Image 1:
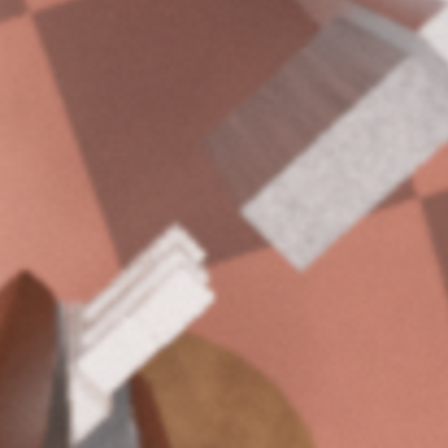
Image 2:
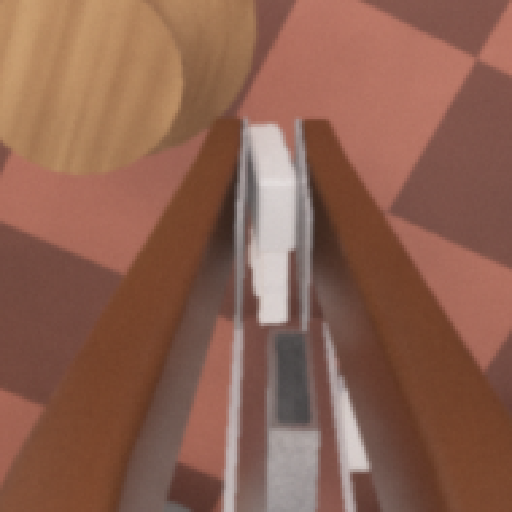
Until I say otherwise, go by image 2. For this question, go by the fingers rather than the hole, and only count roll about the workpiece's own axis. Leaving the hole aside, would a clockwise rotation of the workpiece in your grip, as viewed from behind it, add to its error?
No
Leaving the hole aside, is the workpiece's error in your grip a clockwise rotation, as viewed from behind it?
No
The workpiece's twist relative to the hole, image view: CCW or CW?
CCW
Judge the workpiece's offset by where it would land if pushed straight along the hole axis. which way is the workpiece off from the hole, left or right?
left
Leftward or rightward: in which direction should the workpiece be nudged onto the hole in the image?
Rightward
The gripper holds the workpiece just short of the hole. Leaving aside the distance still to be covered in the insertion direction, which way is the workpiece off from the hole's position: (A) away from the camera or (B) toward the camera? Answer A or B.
A
